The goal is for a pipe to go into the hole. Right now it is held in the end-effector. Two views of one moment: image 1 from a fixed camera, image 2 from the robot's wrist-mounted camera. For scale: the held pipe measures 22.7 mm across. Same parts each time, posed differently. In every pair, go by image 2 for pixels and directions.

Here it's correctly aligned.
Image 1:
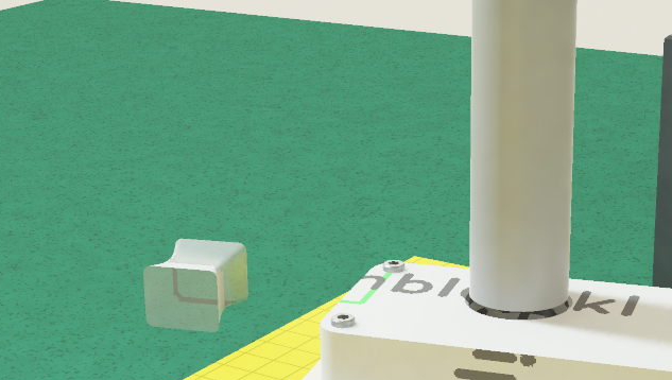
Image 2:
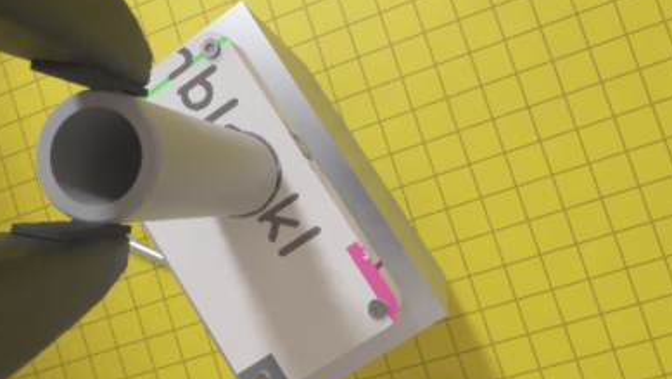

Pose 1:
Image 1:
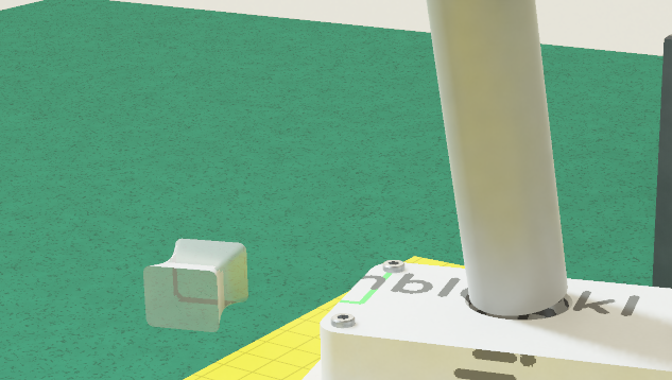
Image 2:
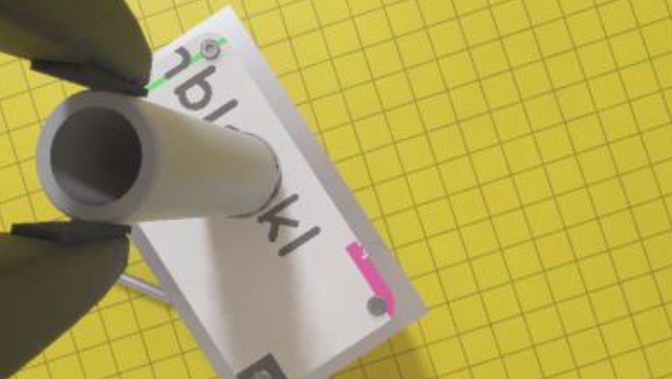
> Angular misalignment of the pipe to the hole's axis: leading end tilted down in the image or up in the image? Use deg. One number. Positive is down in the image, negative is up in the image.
-1

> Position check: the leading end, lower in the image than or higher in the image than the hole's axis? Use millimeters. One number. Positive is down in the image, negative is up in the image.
-0.1
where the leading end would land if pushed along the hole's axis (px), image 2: [238, 174]

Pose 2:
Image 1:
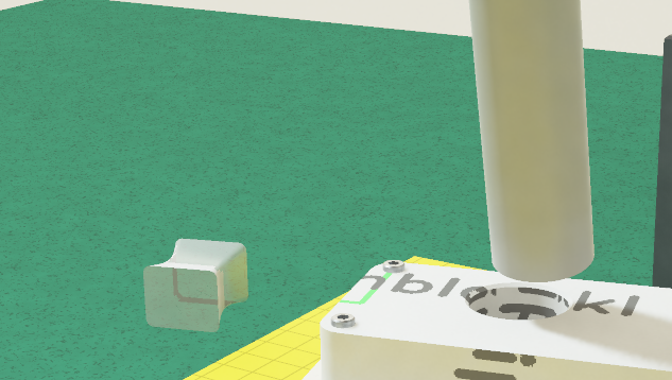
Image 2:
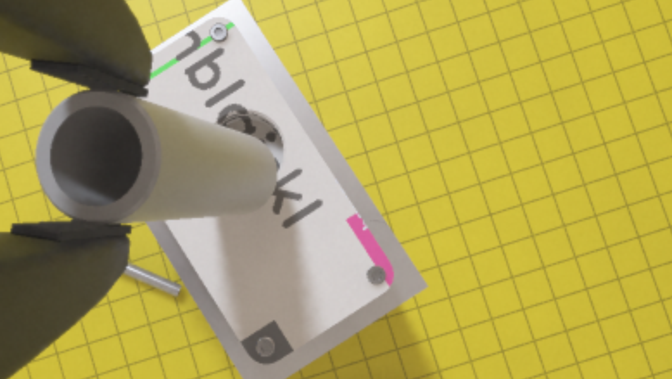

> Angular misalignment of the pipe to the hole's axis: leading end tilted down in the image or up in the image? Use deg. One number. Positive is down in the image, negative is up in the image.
-4

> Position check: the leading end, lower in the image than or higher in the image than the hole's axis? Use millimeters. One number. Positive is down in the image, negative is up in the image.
8.5
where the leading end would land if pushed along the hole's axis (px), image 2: [241, 179]
